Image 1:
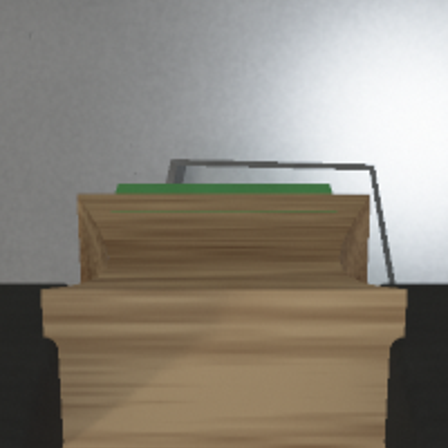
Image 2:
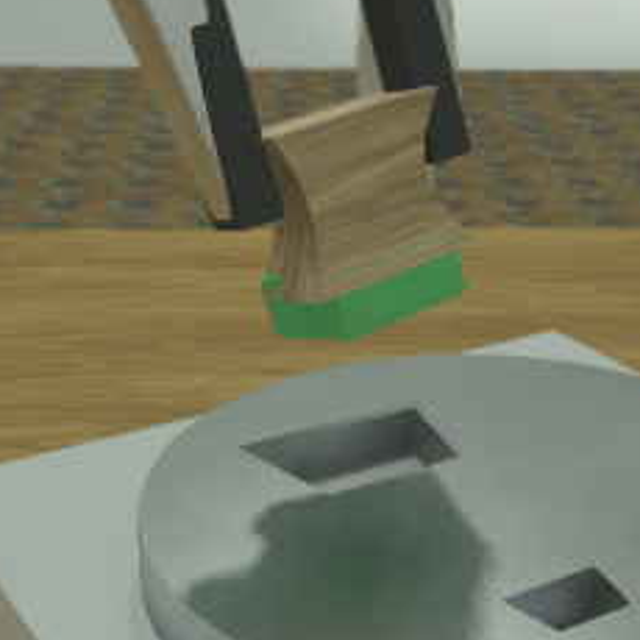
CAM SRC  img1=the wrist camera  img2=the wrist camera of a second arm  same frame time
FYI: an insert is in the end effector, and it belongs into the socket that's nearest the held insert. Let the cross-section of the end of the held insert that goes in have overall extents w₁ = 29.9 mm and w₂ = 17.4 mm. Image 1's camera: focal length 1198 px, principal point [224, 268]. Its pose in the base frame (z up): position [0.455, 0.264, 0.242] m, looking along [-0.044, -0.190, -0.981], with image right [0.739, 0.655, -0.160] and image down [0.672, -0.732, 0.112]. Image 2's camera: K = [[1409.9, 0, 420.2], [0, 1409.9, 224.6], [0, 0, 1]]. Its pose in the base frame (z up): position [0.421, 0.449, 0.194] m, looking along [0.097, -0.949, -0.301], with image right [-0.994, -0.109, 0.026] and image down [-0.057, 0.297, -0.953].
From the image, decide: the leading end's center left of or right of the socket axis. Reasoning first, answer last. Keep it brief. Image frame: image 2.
Leading end at [381, 312], socket at [364, 447]
Gap along the axis ≈ 23.7 mm
Pushed straight in, it lands at [378, 447]
Its miss has a component of 14.6 px right
Scale that way ≈ 6.07 px/mm
Offset = 14.6 / 6.07 = 2.4 mm
Answer: Right

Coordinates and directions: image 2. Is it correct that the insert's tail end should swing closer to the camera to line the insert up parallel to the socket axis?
Yes

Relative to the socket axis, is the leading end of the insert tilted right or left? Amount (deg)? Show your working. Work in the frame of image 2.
Leading end at [381, 312]
30 mm back along its center line: [332, 132]
If it were straight, that would be at [384, 130]
The difference has a component of 52.6 px left
At about 6.46 px/mm, that's 52.6 / 6.46 = 8.1 mm
Its tail end leans asin(8.1 / 30) = 16° that way, so its leading end points right
Answer: Right, 16 deg

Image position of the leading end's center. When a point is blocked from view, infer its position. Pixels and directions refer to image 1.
[224, 255]

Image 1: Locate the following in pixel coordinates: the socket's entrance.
[269, 246]

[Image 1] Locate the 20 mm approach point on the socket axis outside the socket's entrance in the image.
[247, 263]

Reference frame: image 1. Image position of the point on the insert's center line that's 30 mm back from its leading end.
[224, 378]

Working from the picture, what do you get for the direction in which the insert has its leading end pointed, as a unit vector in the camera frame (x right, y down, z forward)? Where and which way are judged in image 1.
[0.00, -0.37, 0.93]

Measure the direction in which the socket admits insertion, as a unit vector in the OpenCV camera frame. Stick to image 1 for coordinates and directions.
[0.16, -0.11, 0.98]

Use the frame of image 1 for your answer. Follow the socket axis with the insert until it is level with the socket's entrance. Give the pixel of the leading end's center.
[253, 237]
